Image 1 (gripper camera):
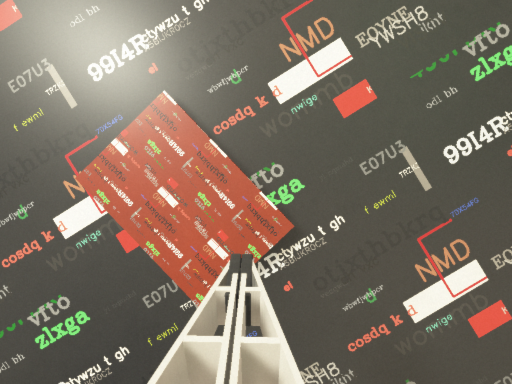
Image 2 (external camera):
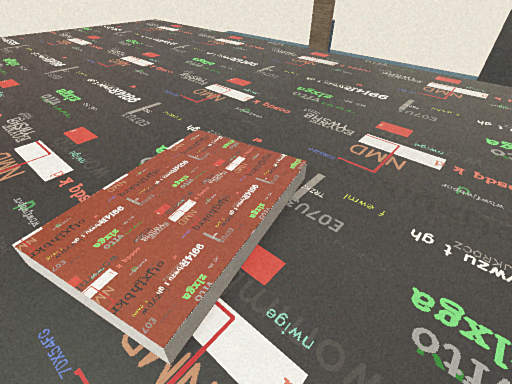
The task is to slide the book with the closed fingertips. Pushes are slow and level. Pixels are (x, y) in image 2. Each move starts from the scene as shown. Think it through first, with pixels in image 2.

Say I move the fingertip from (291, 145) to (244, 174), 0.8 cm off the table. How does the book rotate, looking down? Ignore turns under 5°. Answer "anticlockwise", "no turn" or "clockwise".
Center of mass: (188, 205)
The line of the push goes through the center of mass.
That leaves almost no lever to turn it.
Answer: no turn

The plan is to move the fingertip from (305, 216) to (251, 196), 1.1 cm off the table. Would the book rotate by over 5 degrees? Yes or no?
Center of mass: (188, 205)
Looking along the push, its line passes 3.5 cm right of the center of mass.
Pushing on the right turns it counterclockwise.
Answer: Yes

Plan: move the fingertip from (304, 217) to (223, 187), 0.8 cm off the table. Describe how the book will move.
Center of mass: (188, 205)
Looking along the push, its line passes 3.6 cm right of the center of mass.
Pushing on the right turns it counterclockwise.
Answer: It slides, and turns counterclockwise by about 25° (seen from above).
